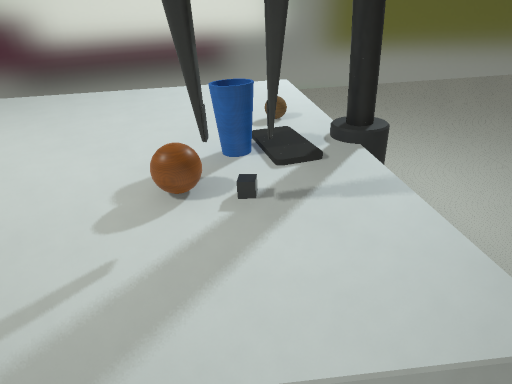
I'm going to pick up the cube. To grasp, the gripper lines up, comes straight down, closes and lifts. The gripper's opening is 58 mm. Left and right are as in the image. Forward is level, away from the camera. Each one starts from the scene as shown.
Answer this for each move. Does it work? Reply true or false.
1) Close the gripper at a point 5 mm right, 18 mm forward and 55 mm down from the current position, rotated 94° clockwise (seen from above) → true
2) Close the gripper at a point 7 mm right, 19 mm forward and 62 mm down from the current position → true
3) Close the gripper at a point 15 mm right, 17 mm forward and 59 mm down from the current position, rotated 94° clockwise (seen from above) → true
